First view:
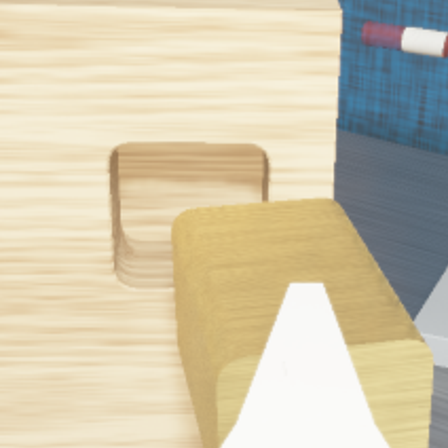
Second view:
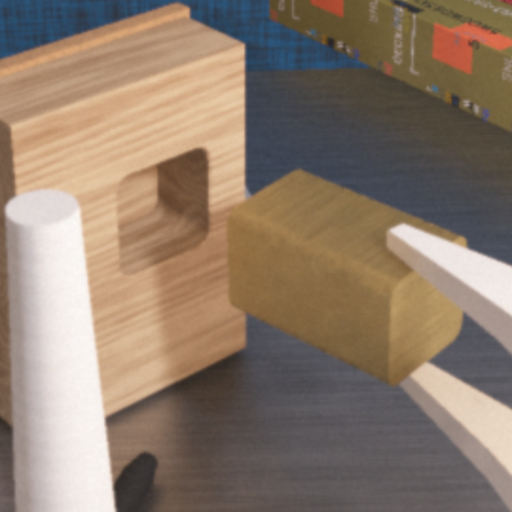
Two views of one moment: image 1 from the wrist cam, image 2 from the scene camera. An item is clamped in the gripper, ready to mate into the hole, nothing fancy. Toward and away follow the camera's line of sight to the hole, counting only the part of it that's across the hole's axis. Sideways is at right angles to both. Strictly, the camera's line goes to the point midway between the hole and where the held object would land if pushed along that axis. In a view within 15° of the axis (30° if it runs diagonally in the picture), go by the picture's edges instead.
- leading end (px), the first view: (259, 281)
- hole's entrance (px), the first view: (190, 219)
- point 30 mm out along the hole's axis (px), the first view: (189, 287)
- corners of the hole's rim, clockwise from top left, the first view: (107, 144), (269, 145), (266, 288), (114, 289)
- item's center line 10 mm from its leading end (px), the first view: (270, 308)
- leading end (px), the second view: (267, 237)
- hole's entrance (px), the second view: (165, 212)
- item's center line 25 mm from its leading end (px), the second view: (343, 272)
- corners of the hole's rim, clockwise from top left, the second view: (116, 180), (209, 144), (210, 242), (121, 281)
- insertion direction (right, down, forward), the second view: [-0.62, -0.35, 0.70]
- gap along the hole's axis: 26.9 mm
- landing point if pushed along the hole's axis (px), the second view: (201, 199)
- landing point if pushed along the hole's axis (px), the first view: (253, 221)
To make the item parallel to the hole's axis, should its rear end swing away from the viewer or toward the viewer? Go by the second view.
toward
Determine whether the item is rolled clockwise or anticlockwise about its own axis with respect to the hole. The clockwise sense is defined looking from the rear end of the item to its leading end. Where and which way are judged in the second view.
anticlockwise
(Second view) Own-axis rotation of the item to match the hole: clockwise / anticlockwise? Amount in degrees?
2 degrees clockwise
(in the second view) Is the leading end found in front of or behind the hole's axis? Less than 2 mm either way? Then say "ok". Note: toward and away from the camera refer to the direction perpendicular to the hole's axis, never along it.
behind
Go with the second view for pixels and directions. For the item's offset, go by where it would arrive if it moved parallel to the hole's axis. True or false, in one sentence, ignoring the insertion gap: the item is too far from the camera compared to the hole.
True, it is too far from the camera.
